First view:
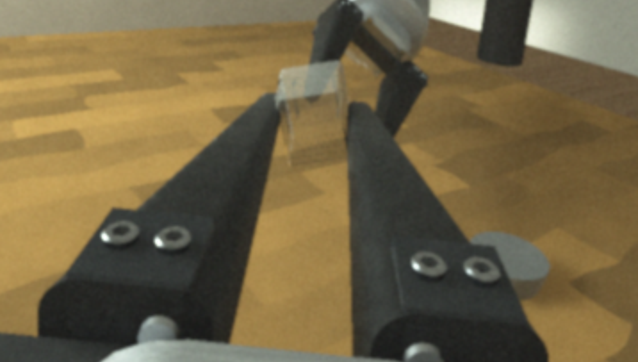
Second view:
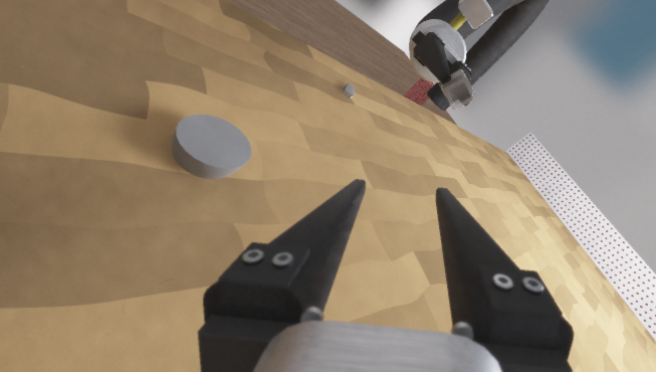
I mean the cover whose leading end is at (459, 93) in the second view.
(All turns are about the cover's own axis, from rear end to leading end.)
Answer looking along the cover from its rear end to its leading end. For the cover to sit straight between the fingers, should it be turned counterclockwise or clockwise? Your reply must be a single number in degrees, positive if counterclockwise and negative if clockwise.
-15

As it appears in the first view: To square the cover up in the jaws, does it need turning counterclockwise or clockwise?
Clockwise

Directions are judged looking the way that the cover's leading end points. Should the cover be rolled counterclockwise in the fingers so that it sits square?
No

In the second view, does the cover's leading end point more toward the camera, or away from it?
Toward
